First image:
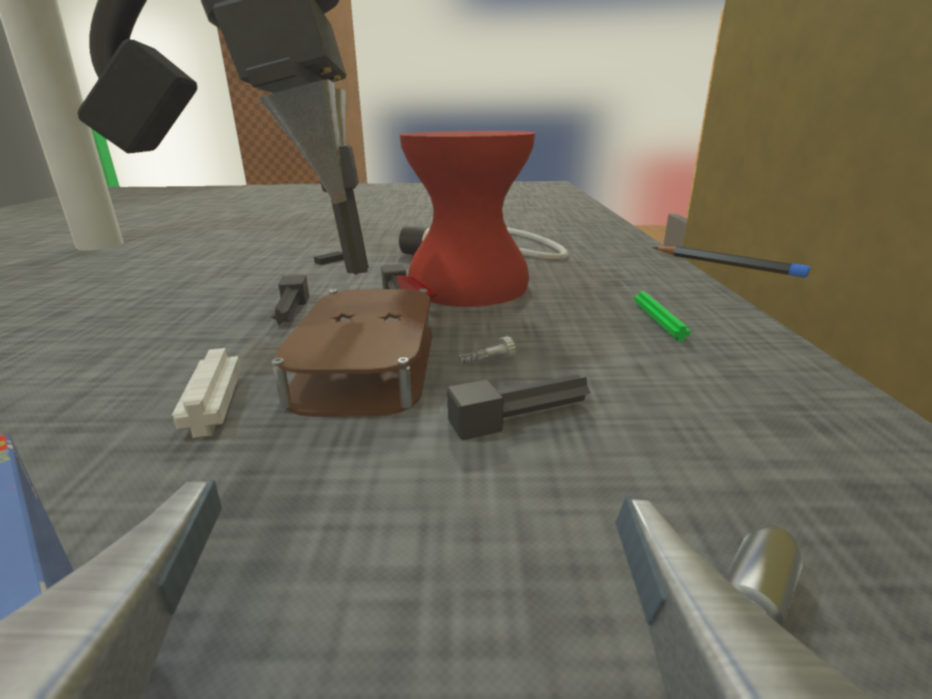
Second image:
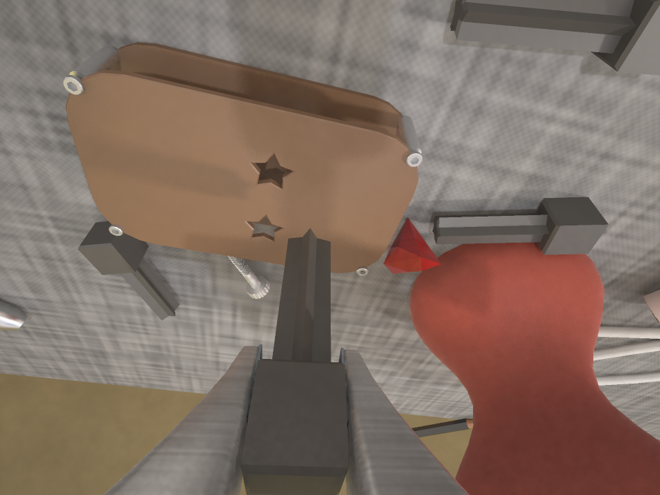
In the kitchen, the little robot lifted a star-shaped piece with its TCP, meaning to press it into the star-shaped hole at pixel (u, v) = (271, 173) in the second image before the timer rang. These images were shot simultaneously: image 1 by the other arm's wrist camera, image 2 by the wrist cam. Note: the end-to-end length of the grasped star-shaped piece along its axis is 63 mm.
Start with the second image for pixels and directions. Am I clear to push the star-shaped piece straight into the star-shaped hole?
No. Tilt the star-shaped piece's back end 5.8 degrees away from the viewer, pivoting on its tip. Roll it 7.4 degrees clockwise, as seen from its back end. Move the star-shaped piece 15 mm to the left and 8 mm toward the viewer. Then guide it straight in.

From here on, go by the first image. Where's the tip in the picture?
(359, 272)

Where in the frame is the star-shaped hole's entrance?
(343, 317)

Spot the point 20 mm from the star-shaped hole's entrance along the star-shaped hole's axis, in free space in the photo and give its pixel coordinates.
(338, 281)

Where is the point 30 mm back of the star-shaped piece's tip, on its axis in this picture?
(347, 215)

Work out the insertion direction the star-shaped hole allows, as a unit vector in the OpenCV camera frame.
[0.01, 0.91, 0.42]

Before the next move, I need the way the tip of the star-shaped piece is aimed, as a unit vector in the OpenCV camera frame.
[0.11, 0.90, 0.42]

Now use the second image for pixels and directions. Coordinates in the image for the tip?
(309, 243)

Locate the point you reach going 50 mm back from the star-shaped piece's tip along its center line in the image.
(298, 411)

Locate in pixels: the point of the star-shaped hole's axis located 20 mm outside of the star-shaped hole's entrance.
(261, 215)

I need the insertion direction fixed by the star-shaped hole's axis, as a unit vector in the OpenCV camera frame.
[0.02, -0.73, 0.68]

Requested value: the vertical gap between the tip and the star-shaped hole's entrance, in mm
20 mm

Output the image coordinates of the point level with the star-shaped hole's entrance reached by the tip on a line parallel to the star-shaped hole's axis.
(313, 199)

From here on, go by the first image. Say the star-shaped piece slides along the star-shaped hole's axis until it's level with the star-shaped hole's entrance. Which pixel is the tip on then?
(362, 307)

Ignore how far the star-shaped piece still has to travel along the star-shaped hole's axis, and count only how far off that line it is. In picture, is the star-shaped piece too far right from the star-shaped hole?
Yes

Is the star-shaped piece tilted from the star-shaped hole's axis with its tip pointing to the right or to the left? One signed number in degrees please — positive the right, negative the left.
5.5

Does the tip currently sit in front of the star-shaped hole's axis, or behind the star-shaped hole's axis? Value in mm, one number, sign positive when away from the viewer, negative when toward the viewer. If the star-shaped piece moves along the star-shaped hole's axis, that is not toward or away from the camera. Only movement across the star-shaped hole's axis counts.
13

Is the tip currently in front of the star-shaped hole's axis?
No
